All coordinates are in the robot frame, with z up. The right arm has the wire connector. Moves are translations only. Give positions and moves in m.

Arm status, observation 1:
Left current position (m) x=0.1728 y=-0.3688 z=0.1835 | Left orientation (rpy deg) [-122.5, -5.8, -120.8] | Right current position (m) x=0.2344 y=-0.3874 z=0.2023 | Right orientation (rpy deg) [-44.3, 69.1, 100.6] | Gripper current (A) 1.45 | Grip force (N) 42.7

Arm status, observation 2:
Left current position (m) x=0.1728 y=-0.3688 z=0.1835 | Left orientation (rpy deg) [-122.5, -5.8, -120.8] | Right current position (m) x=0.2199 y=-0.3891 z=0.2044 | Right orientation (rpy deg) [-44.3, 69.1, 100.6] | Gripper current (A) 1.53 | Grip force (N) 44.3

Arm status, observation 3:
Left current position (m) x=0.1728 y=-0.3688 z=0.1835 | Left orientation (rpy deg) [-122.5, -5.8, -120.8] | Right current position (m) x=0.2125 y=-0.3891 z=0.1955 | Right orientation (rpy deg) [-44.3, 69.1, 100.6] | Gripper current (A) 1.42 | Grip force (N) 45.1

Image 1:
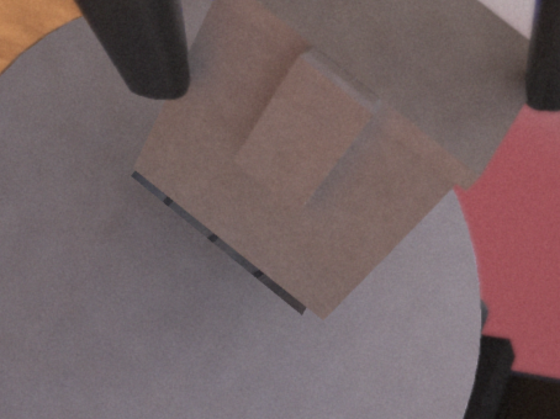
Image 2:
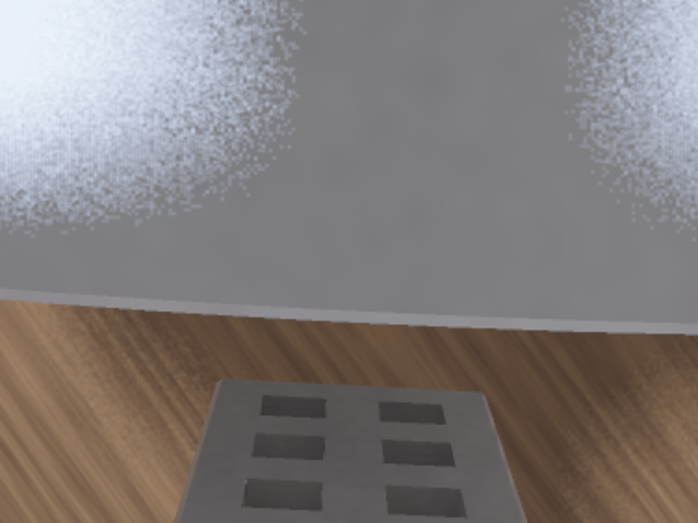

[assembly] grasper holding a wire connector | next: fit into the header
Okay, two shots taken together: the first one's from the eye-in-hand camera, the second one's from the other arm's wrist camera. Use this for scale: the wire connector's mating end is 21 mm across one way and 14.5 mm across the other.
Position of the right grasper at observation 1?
x=0.2344 y=-0.3874 z=0.2023
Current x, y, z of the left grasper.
x=0.1728 y=-0.3688 z=0.1835
